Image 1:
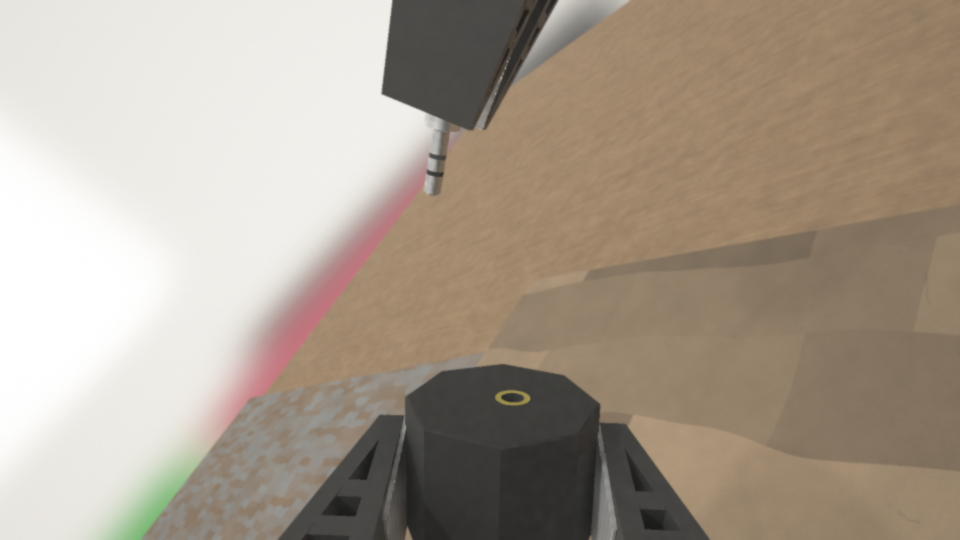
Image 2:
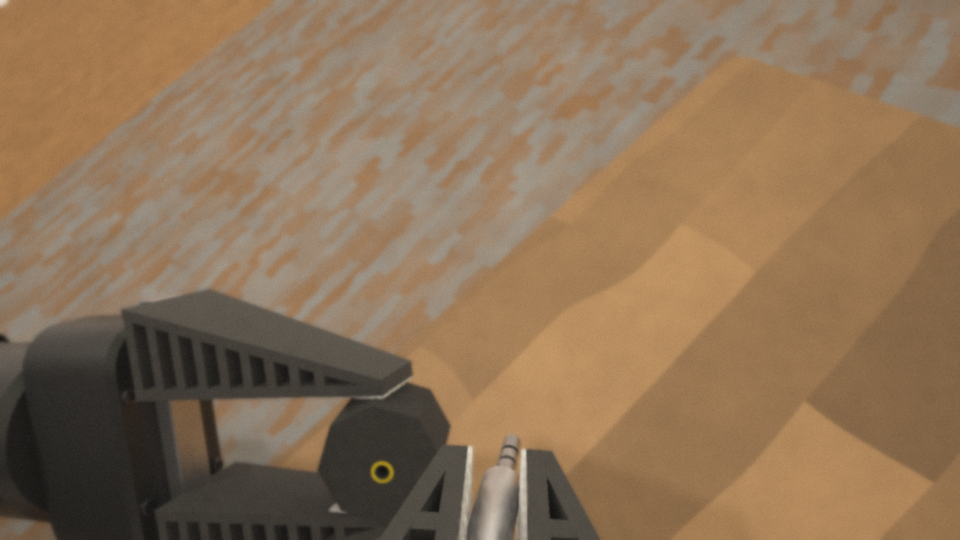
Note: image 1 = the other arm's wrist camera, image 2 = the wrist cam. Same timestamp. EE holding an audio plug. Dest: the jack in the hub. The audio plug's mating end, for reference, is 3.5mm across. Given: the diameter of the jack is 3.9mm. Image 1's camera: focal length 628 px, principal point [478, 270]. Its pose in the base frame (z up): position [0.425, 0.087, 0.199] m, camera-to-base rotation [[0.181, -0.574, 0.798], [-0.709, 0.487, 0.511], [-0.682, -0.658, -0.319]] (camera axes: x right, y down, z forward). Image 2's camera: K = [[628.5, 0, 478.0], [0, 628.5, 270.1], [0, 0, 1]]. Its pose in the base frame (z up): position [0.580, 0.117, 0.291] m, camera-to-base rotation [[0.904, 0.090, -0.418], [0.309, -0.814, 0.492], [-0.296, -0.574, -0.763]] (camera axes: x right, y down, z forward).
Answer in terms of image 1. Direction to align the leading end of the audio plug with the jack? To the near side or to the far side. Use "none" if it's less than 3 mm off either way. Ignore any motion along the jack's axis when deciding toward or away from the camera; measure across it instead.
Near side

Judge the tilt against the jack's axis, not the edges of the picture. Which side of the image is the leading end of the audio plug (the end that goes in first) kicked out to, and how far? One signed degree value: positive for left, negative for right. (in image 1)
9°

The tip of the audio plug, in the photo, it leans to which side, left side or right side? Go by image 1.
left

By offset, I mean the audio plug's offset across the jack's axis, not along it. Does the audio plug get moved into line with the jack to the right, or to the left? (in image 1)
right

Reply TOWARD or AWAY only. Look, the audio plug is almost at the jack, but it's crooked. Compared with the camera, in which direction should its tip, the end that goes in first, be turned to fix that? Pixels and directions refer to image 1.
TOWARD

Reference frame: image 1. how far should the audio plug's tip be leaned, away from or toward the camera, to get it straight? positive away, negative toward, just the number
-10°

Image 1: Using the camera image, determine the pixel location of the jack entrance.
[512, 397]

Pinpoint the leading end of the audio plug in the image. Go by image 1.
[431, 193]

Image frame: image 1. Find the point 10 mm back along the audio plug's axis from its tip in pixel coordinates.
[439, 146]

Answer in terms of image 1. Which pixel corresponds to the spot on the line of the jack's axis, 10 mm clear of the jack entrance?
[514, 340]

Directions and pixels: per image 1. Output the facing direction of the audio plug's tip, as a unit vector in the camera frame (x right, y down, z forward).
[-0.17, 0.91, 0.38]

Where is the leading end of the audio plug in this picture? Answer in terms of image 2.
[512, 440]

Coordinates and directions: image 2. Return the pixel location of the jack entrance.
[382, 472]

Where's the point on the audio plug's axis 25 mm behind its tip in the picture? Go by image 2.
[491, 525]

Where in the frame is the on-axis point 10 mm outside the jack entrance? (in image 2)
[373, 490]

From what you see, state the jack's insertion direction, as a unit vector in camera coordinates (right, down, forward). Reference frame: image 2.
[0.05, -0.12, 0.99]

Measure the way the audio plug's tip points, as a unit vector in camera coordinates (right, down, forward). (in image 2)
[0.19, -0.30, 0.94]

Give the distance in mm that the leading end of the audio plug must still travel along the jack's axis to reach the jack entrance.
30 mm

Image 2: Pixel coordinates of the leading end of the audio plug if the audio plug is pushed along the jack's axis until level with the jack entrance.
[511, 393]

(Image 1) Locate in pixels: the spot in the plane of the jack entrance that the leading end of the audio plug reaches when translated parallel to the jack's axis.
[431, 329]

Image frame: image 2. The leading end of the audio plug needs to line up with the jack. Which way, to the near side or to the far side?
Far side

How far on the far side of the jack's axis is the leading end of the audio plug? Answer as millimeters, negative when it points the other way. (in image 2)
-28
